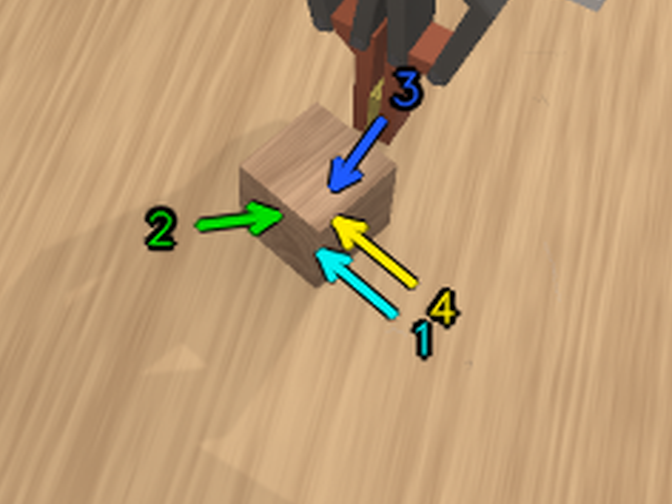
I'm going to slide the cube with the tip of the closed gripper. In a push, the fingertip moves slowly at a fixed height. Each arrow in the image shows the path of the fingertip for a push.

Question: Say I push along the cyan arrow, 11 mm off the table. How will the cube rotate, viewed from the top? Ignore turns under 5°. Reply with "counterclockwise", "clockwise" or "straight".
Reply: clockwise
